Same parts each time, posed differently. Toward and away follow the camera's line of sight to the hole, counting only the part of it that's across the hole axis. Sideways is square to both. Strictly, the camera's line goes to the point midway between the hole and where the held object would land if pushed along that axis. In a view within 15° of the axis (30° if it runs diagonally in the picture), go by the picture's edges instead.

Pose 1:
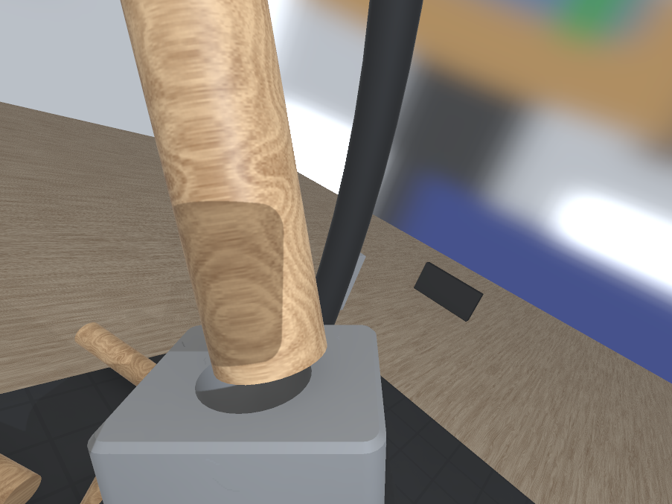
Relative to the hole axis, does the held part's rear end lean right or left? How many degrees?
left, 6.3 deg

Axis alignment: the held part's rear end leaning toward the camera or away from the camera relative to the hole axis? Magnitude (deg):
away, 7.5 deg

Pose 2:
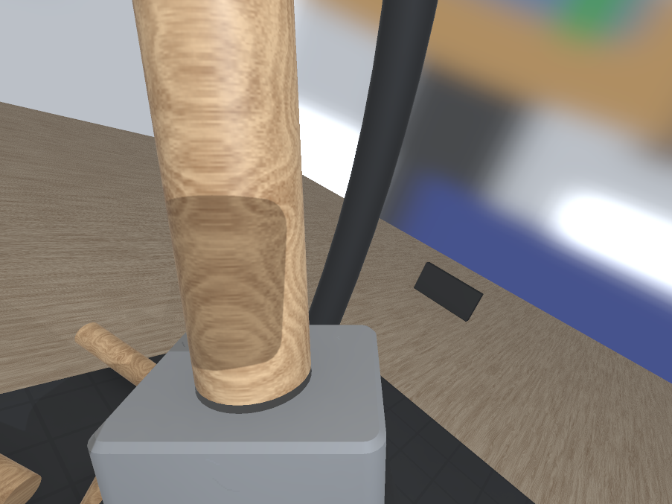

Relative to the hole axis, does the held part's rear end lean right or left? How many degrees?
left, 0.1 deg

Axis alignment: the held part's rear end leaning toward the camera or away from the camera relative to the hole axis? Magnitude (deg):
away, 0.1 deg

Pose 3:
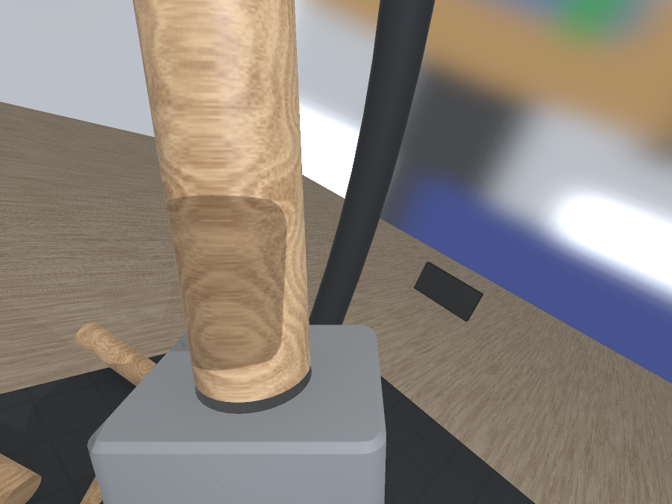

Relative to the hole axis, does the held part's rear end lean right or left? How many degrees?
0.0 deg

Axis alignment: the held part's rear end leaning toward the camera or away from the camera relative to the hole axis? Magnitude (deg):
0.0 deg

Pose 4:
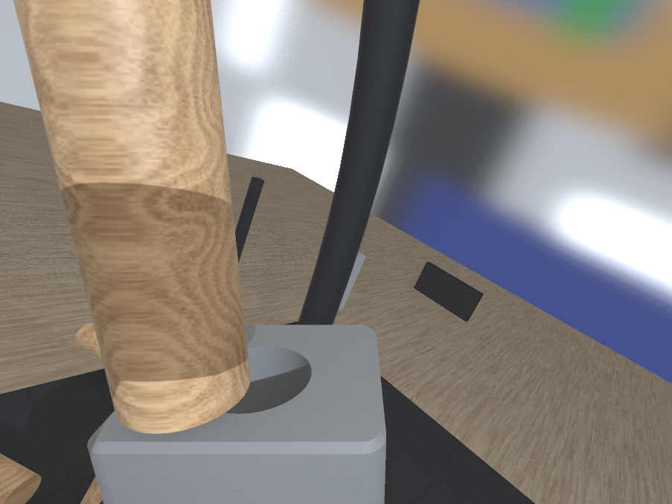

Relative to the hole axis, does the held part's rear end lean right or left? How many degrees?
0.0 deg

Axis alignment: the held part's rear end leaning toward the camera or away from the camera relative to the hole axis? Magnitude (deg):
0.0 deg

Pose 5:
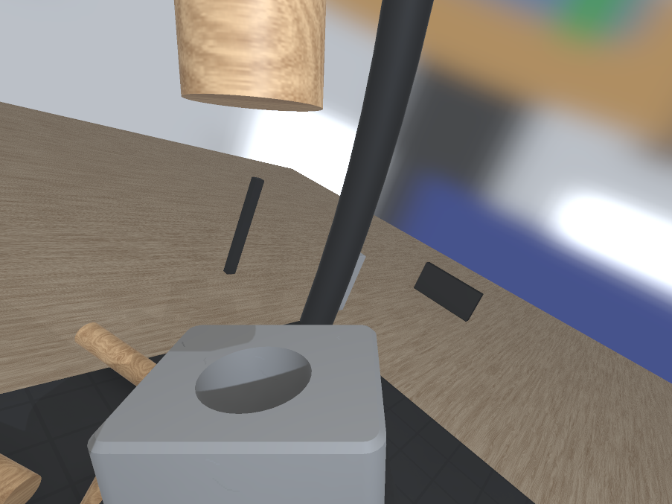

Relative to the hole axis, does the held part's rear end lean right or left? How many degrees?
right, 3.6 deg

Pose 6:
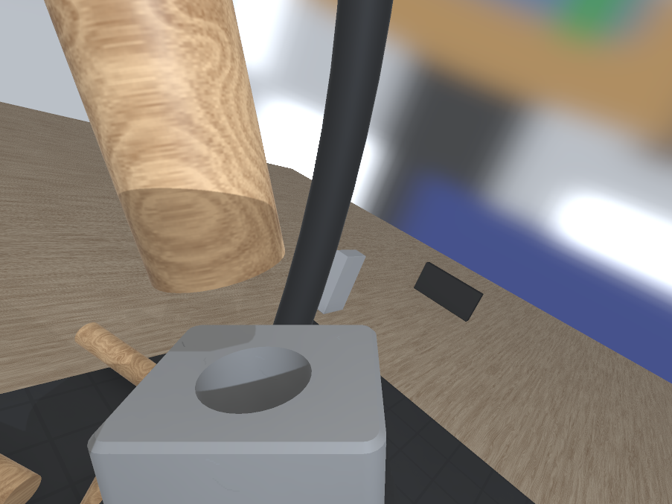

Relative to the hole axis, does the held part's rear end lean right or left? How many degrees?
left, 8.2 deg

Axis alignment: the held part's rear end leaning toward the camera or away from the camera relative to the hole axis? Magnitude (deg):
toward, 2.4 deg

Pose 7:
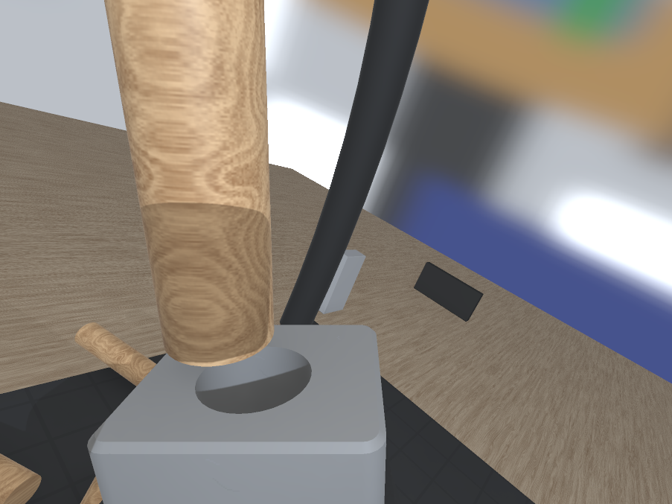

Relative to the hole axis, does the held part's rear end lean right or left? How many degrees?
right, 1.6 deg

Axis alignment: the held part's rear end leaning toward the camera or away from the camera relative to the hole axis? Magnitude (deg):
toward, 6.0 deg
